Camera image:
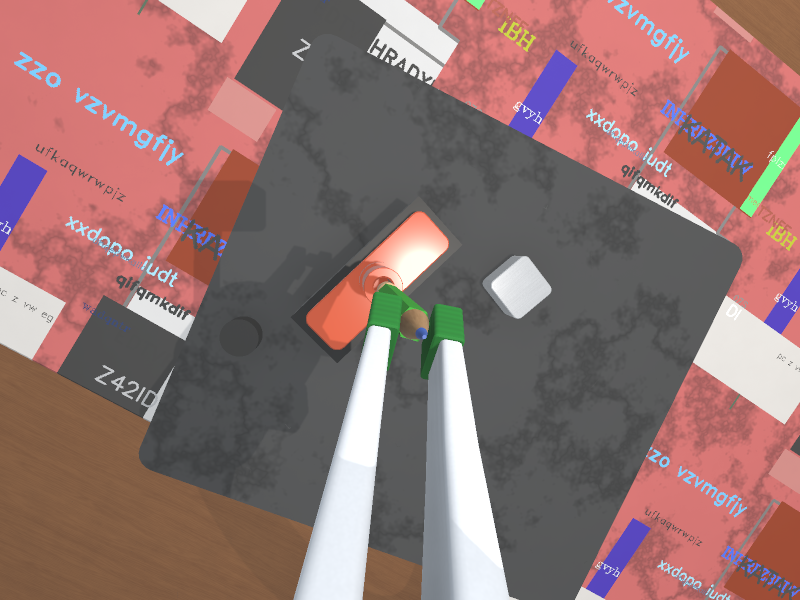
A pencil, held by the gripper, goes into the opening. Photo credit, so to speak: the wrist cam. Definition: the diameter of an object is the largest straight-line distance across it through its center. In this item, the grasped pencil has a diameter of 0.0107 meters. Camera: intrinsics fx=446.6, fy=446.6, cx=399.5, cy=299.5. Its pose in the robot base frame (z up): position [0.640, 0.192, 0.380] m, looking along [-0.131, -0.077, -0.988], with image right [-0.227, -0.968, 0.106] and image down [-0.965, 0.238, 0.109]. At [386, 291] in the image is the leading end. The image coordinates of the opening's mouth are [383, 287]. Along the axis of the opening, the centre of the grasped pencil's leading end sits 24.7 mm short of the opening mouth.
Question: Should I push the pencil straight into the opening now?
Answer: Yes. It's lined up and straight, so slide it straight in.

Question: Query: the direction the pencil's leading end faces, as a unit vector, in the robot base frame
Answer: [0.00, 0.00, -1.00]

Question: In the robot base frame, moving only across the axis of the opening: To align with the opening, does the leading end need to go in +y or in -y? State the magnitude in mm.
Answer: -y, 0.2 mm

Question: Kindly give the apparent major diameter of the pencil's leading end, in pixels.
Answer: 16 px

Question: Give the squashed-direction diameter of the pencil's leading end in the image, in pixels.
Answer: 16 px

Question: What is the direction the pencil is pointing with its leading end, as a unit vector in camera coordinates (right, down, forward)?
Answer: [-0.11, -0.11, 0.99]

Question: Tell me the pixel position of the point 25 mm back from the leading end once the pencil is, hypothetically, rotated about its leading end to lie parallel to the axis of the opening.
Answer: [390, 296]

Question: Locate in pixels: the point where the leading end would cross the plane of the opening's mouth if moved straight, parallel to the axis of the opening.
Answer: [383, 287]

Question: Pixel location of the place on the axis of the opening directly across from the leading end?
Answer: [386, 291]

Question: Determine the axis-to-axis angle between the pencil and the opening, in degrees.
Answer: 0.0°
